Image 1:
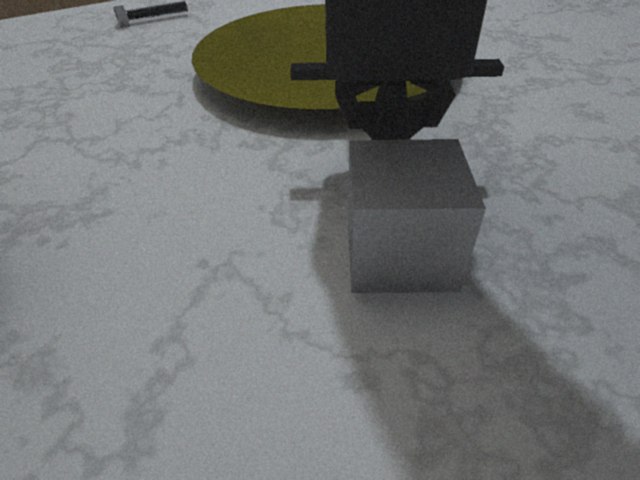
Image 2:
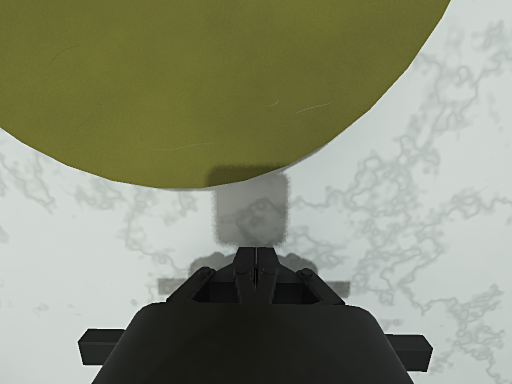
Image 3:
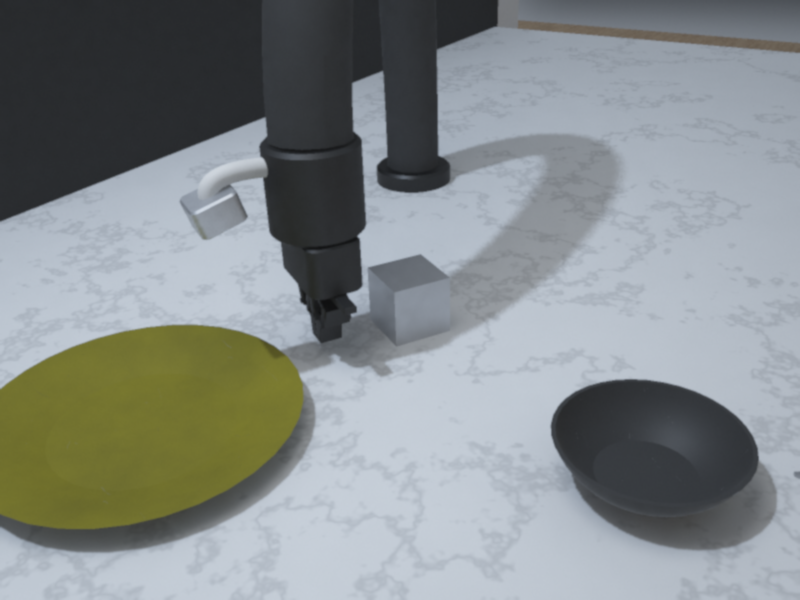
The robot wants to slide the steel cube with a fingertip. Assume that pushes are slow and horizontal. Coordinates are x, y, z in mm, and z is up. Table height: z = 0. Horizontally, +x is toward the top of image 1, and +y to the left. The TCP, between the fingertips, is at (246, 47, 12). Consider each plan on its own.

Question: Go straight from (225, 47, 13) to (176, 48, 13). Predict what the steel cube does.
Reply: It slides along with almost no turn.

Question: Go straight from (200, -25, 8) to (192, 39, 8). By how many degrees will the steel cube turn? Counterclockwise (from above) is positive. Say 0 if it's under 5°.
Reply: 51

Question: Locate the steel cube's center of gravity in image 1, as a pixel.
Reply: (404, 215)
